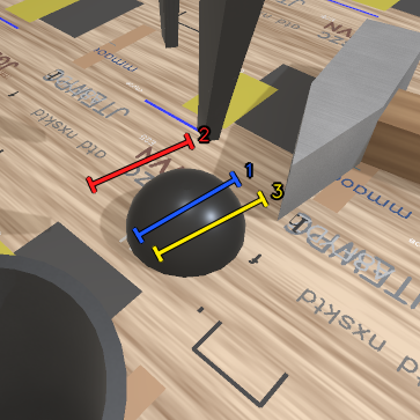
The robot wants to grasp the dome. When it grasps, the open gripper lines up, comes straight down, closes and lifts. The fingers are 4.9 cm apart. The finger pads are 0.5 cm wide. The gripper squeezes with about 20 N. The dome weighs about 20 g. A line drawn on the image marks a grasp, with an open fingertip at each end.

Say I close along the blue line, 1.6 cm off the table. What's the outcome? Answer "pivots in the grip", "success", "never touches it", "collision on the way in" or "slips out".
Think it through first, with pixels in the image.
Open fingertips: (138, 235) and (235, 179)
Way in: clear.
The fingers overlap it by 0.9 cm from their tips.
They meet a corner or a slope.
That's too steep for friction to hold.
Answer: slips out
